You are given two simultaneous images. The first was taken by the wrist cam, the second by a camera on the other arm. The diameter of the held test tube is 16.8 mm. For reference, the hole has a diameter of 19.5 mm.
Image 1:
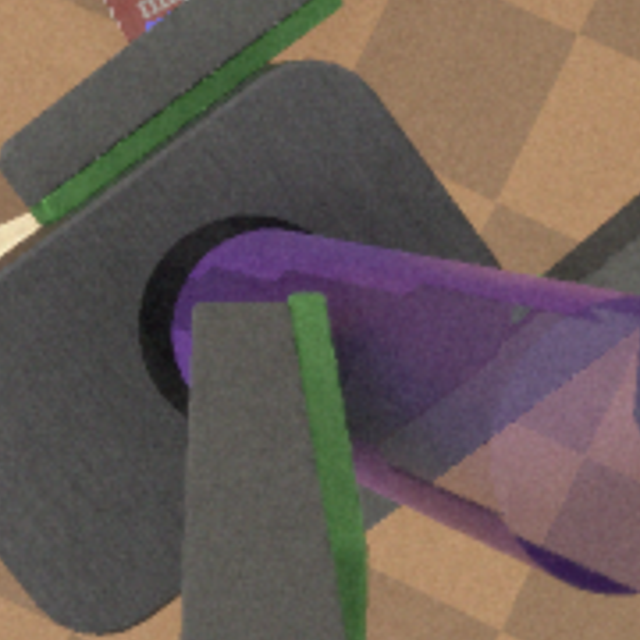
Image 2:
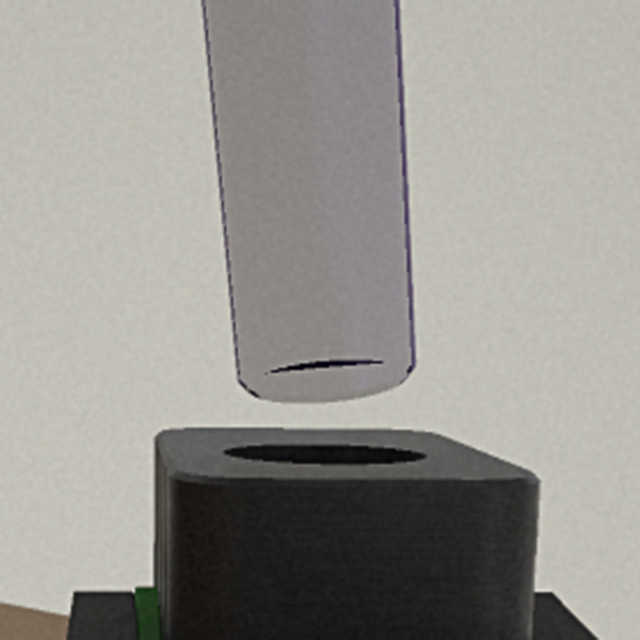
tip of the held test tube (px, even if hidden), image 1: (266, 328)
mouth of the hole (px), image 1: (250, 326)
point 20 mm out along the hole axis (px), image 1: (263, 353)
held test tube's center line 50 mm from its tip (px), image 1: (490, 401)
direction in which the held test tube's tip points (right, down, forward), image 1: [-0.34, -0.09, 0.94]
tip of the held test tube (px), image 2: (326, 380)
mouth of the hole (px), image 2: (324, 453)
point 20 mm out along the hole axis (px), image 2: (331, 238)
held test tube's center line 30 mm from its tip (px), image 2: (303, 41)
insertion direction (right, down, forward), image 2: [-0.01, 0.98, 0.21]
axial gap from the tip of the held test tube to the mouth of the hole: 7.0 mm
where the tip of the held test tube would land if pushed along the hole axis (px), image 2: (324, 455)
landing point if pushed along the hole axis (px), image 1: (262, 319)
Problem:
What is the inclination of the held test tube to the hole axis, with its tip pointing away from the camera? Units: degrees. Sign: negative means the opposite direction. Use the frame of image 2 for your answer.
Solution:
12
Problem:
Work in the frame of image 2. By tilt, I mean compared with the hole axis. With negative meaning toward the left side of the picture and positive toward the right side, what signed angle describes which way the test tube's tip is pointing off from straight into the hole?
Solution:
+6°
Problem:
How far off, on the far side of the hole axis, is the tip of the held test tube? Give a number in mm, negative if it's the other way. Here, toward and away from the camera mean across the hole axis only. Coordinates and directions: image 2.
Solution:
-1.2
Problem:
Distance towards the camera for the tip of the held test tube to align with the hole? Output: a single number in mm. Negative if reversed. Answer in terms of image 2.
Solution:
-1.2
